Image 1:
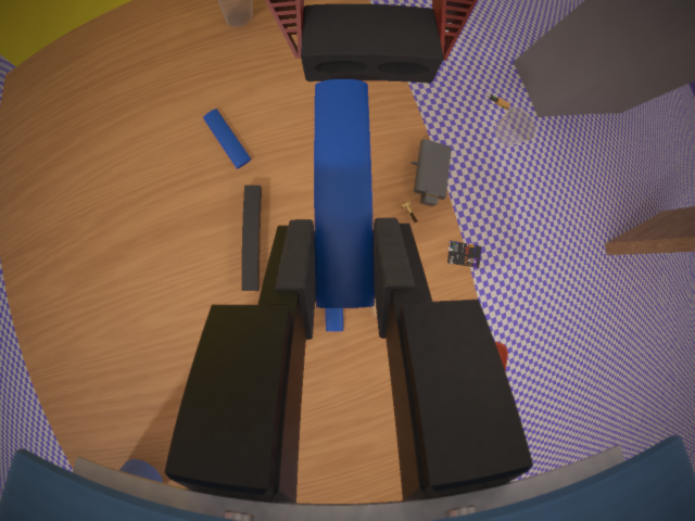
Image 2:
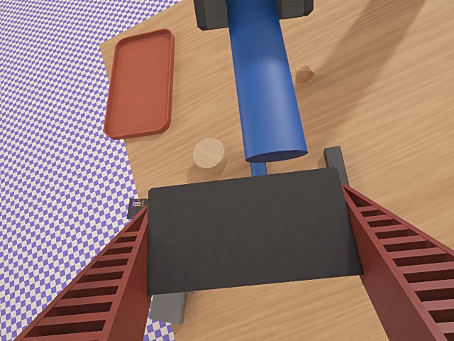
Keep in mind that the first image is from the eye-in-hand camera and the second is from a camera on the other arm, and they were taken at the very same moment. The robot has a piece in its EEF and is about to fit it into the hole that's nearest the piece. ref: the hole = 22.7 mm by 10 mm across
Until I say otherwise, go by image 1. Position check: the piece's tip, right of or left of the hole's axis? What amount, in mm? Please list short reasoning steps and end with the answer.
Tip at (341, 84), hole at (341, 67)
Gap along the axis ≈ 9.3 mm
Pushed straight in, it lands at (341, 67)
Its miss has a component of 0.0 px right
Scale that way ≈ 2.37 px/mm
Offset = 0.0 / 2.37 = 0.0 mm
So: 0.0 mm
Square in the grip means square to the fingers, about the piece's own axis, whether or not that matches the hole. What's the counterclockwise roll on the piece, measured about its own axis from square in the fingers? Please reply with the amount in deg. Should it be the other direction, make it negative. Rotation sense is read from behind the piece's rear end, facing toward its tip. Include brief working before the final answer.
Across its tip, its midline runs from (315, 85) to (367, 84)
Square in the fingers, that would run from (315, 85) to (367, 84)
So it's rolled about 0°
So: 0
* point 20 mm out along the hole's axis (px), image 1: (341, 106)
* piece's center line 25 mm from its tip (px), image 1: (342, 138)
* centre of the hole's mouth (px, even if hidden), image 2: (280, 181)
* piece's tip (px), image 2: (276, 156)
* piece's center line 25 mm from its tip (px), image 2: (266, 96)
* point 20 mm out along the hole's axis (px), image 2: (271, 129)
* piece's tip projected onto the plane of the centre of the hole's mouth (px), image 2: (280, 181)
